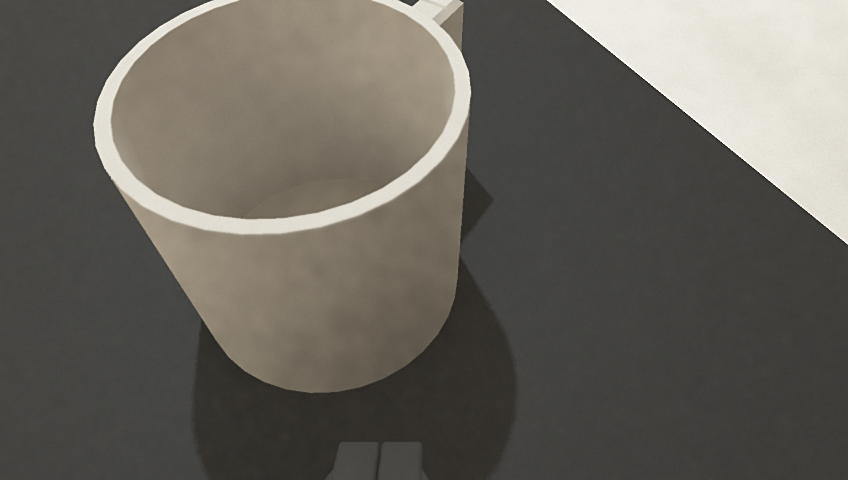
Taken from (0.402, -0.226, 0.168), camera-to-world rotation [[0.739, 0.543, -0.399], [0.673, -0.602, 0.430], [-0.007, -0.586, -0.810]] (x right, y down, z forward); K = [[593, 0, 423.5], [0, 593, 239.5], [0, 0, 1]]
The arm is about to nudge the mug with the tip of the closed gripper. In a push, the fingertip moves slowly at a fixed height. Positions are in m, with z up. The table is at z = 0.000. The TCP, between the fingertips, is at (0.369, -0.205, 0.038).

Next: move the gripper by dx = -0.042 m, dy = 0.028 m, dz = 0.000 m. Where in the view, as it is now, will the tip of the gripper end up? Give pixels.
(341, 264)

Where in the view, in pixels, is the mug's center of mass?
(329, 199)

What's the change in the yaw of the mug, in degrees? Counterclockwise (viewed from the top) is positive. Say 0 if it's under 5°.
0

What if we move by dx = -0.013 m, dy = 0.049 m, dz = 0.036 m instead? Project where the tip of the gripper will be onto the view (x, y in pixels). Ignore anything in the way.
(489, 184)

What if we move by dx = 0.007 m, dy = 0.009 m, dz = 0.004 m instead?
(432, 441)

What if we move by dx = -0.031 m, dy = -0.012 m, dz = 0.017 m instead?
(226, 372)

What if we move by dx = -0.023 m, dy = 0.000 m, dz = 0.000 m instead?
(308, 385)
